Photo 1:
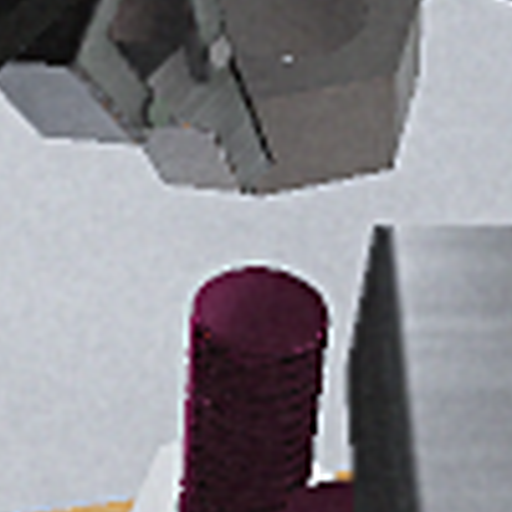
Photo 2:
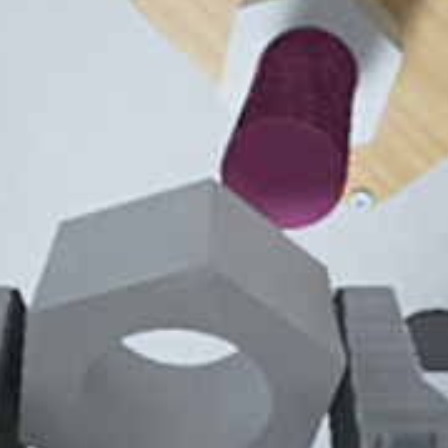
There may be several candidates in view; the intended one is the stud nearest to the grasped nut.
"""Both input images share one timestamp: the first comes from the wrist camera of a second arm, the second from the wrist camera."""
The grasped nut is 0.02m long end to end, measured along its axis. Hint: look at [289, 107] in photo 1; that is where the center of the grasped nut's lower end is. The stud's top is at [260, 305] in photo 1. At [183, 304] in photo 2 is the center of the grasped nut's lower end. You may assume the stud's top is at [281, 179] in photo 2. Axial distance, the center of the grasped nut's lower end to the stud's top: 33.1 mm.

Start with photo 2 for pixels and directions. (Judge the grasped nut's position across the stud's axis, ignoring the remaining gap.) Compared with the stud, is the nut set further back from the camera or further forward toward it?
Further back
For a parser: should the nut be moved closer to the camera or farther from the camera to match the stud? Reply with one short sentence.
It should be moved closer to the camera.
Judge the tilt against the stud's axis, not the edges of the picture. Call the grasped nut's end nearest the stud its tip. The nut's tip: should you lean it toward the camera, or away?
toward
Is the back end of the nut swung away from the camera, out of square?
No
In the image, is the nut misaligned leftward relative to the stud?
Yes
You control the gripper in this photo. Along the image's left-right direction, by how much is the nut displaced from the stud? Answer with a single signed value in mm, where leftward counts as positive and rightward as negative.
+9.6 mm
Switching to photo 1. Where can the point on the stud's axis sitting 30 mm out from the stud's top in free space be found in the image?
[273, 159]
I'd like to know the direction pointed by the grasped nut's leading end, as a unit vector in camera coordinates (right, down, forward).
[0.05, 0.73, 0.68]
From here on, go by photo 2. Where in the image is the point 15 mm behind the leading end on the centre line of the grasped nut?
[177, 374]
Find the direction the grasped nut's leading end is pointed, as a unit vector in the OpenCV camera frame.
[0.00, -0.56, 0.83]
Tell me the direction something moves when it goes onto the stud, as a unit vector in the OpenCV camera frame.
[0.18, -0.57, 0.80]
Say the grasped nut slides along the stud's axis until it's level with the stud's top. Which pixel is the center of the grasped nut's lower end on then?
[223, 192]
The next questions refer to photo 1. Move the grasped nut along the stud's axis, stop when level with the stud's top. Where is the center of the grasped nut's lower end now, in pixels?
[275, 266]
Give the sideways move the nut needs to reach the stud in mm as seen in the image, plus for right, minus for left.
-1.9 mm
